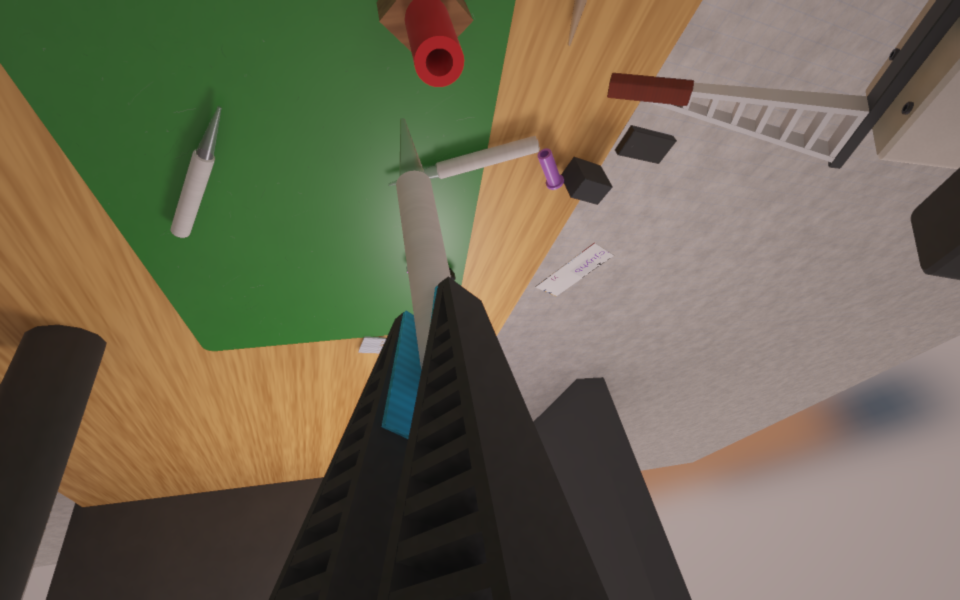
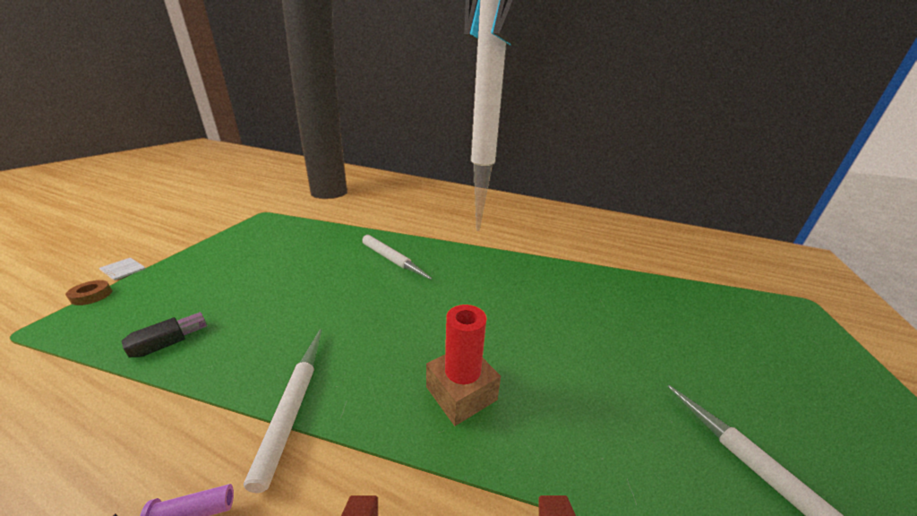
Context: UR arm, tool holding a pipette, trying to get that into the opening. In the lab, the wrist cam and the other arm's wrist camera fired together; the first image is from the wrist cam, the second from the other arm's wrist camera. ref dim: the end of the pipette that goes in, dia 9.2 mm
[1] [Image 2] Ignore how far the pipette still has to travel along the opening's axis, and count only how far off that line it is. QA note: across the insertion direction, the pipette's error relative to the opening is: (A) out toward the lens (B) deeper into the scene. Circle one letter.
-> B

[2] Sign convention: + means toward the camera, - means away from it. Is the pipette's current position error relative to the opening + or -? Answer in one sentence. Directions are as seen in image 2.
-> The error is -.

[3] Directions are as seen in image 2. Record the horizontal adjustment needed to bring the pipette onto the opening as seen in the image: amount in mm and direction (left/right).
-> 2.9 mm left
